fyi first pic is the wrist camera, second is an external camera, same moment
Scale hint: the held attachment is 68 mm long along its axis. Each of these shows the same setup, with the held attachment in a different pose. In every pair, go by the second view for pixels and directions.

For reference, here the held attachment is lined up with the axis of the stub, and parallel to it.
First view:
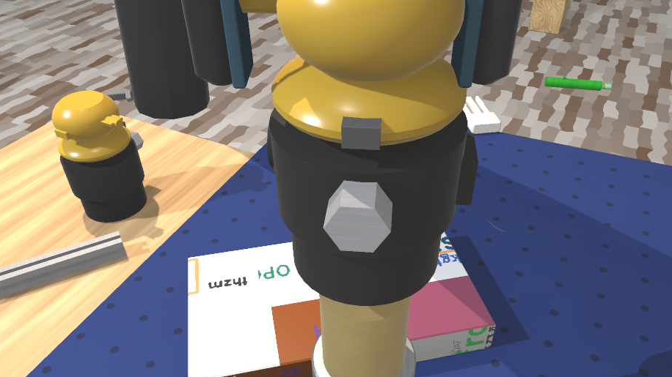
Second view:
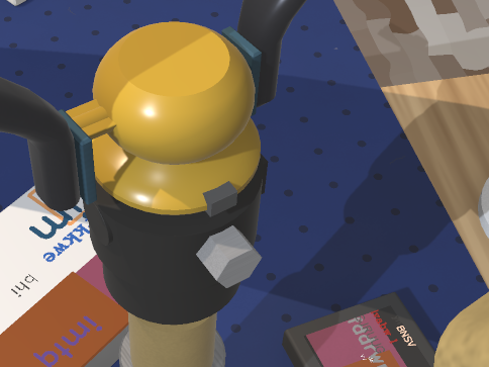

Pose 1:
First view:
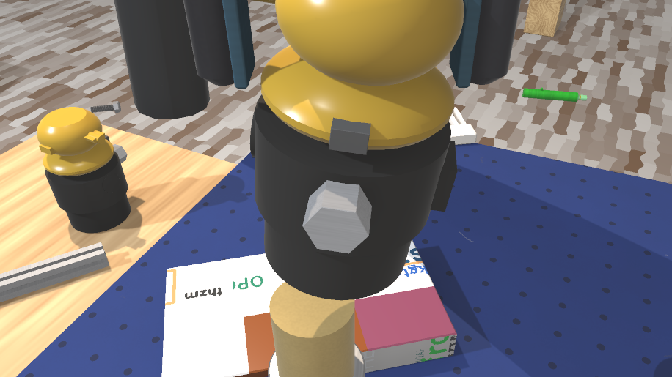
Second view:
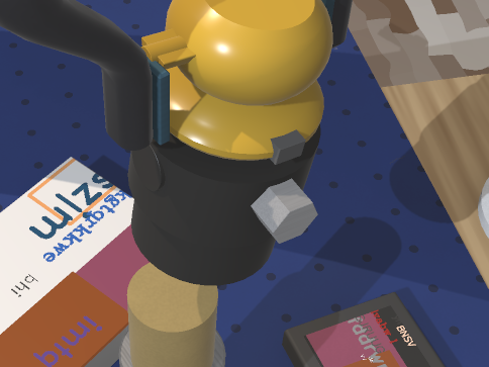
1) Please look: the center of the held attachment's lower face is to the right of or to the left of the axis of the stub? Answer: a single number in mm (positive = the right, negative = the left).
7.2

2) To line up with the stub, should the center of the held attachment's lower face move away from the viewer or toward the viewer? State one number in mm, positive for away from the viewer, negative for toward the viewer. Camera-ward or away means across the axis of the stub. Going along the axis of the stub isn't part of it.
-2.4

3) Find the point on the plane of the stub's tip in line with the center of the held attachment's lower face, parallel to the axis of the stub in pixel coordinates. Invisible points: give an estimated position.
(200, 287)

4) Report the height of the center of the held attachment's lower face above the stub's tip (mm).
24.2

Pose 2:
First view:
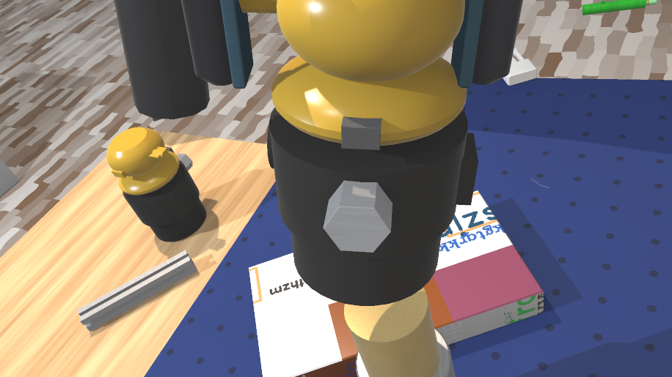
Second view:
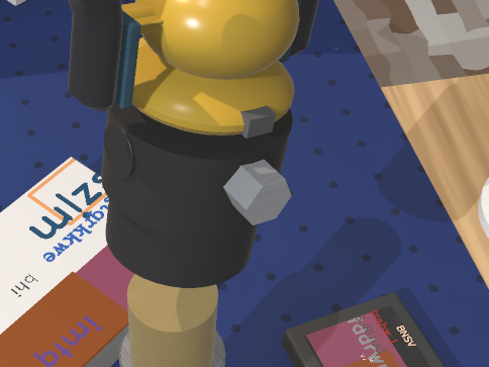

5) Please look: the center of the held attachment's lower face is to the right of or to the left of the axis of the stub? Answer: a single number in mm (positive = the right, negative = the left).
1.4

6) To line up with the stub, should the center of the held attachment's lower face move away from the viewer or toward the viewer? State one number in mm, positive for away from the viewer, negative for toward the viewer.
2.2

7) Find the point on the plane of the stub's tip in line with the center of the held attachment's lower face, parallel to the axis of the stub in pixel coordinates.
(177, 300)

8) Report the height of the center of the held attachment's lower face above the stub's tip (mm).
25.8
